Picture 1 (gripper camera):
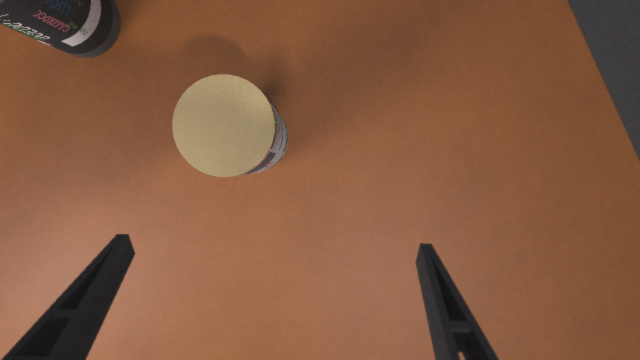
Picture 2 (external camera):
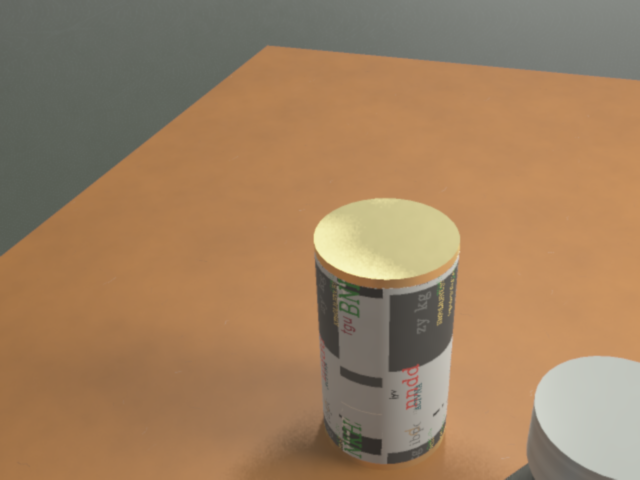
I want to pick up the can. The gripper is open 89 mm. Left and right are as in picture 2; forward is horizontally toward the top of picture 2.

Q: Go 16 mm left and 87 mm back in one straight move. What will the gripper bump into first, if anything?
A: Nothing
